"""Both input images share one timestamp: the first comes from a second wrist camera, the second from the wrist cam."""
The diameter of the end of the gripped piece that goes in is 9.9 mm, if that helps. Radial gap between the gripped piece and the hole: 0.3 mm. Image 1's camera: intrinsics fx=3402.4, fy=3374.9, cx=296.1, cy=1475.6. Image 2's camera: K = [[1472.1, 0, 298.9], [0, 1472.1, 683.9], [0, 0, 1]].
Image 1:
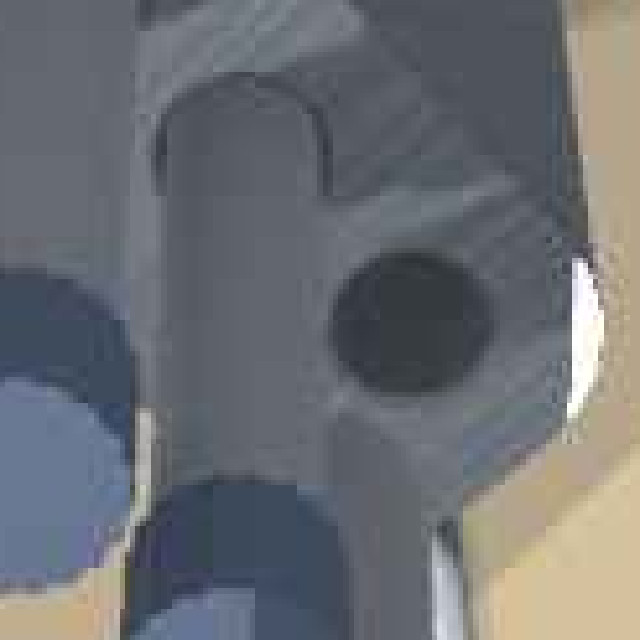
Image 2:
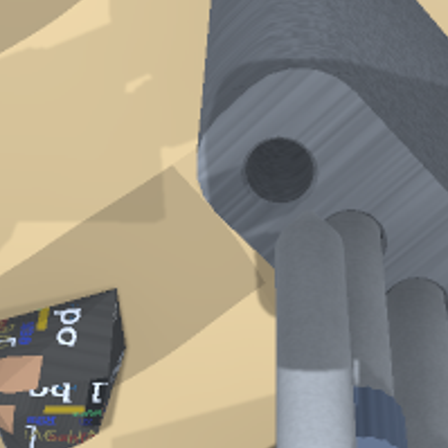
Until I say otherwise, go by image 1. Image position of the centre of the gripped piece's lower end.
(349, 427)

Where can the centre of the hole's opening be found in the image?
(410, 331)

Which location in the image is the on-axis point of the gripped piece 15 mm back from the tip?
(350, 551)

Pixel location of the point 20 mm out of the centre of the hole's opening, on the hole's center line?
(419, 494)

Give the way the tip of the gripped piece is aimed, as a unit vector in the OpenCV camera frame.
[0.01, -0.72, 0.69]

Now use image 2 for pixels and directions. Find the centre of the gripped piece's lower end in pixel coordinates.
(308, 217)

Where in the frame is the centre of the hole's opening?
(279, 173)

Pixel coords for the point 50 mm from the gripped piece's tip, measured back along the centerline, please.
(315, 432)

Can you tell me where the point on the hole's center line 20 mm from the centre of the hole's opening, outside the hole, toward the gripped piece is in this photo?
(279, 241)

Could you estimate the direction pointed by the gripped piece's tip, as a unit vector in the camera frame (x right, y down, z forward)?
[-0.01, -0.74, 0.67]

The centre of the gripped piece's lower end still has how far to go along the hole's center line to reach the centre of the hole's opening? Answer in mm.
12.7 mm

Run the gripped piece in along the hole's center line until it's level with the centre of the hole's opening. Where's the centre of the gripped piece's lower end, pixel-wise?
(307, 175)

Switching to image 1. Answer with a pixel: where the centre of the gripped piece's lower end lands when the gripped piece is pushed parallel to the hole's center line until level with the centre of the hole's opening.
(346, 326)

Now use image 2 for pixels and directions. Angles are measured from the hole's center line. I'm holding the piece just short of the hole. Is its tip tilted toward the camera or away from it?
Toward the camera.

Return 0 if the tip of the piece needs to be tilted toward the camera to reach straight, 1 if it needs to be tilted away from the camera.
1

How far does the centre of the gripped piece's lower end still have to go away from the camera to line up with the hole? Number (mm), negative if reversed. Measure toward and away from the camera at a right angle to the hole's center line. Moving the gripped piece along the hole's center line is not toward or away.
-0.4

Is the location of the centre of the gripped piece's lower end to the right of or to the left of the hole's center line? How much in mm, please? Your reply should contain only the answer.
Right, 4.3 mm

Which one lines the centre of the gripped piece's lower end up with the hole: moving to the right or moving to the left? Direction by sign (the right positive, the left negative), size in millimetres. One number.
-4.3

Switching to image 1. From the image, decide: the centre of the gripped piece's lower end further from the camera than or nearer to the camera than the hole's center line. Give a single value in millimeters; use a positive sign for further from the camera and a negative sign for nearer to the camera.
-0.6

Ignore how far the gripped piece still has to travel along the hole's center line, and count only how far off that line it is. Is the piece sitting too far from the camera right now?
No

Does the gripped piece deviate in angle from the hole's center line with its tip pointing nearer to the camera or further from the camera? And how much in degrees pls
Further, 2°
